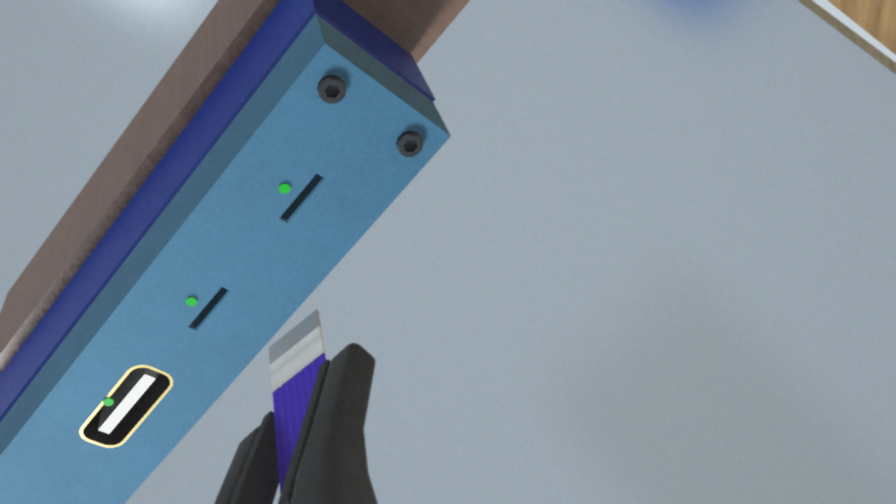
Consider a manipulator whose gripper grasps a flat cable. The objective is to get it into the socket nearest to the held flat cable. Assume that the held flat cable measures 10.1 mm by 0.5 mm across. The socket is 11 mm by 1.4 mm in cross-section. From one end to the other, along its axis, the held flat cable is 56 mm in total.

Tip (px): (293, 329)
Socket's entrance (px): (301, 198)
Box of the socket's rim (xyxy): [280, 174, 323, 221]
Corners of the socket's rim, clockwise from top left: (317, 174), (323, 178), (287, 221), (280, 217)
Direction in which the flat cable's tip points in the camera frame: [-0.23, -0.56, 0.79]
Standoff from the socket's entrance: 29.5 mm
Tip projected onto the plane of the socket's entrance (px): (281, 227)
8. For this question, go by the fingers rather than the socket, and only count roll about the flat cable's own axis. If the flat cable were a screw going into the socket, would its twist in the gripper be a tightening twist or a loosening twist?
It would be a tightening twist of 5 degrees.
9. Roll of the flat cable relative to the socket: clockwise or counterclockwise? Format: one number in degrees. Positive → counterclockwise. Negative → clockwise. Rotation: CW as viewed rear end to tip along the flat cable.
-10
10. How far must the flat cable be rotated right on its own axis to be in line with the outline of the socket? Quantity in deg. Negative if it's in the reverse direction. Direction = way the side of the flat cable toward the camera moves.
-10
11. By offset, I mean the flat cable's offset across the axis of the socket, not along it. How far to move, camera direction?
5.7 mm toward the camera.
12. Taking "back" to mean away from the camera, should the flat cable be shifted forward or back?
forward
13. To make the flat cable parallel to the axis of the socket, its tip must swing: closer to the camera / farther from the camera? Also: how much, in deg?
0°
